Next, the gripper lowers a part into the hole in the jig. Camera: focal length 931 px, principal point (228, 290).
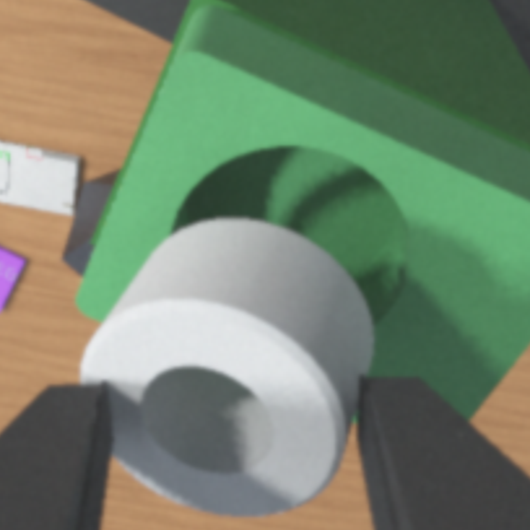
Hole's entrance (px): (288, 257)
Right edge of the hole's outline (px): (409, 266)
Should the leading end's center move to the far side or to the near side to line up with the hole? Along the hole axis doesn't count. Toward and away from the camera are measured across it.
Near side
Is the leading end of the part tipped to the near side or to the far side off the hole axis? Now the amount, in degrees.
Near side, 2 degrees
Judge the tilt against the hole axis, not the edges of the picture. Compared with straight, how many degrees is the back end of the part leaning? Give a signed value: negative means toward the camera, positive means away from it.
+2°
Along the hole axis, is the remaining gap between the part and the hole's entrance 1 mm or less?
No
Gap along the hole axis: 10.3 mm
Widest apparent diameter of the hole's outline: 241 px
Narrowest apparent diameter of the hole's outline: 208 px
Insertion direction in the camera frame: [0.08, -0.54, 0.84]
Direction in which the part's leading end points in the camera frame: [0.29, -0.54, 0.79]
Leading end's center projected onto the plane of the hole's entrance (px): (255, 287)
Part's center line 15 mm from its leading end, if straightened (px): (244, 394)
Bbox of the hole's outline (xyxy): [169, 146, 410, 354]
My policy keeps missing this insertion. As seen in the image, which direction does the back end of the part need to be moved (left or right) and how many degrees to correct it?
Right, 12 degrees
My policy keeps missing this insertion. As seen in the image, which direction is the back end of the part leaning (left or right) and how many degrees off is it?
Left, 12 degrees
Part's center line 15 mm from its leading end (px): (219, 393)
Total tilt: 12 degrees
